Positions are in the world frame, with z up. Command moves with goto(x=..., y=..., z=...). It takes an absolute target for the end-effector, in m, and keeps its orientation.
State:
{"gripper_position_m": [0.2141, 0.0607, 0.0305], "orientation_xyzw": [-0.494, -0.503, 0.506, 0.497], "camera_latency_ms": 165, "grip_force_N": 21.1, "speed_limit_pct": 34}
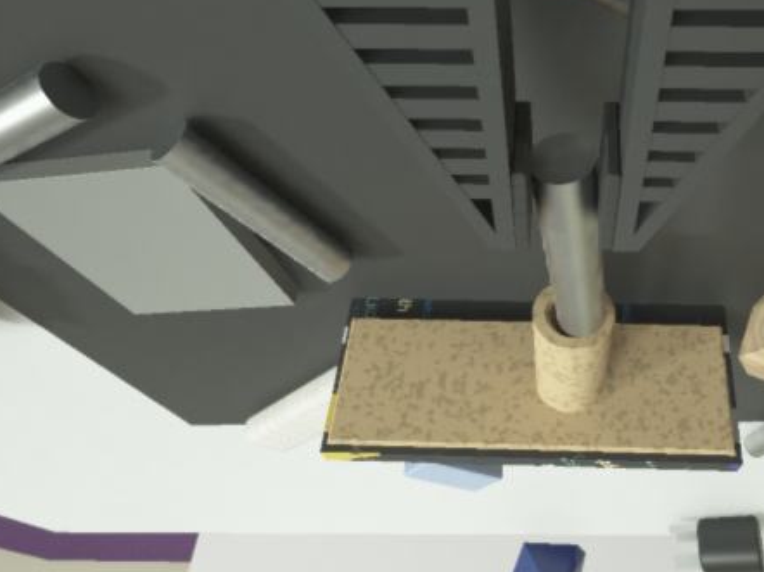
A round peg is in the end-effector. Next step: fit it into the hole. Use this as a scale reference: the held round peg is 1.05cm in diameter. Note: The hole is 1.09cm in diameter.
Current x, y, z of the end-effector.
[0.2141, 0.0607, 0.0305]

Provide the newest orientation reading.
[-0.494, -0.503, 0.506, 0.497]
